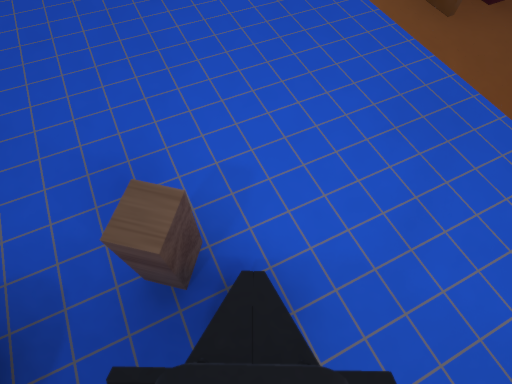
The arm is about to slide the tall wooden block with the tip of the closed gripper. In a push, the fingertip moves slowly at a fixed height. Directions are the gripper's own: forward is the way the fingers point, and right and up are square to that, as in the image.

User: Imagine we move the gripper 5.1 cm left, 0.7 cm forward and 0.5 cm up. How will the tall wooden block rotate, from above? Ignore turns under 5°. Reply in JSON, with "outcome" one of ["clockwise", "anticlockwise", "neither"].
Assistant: {"outcome": "clockwise"}

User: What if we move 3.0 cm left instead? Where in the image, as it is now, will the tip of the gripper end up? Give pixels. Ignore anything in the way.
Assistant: (200, 274)
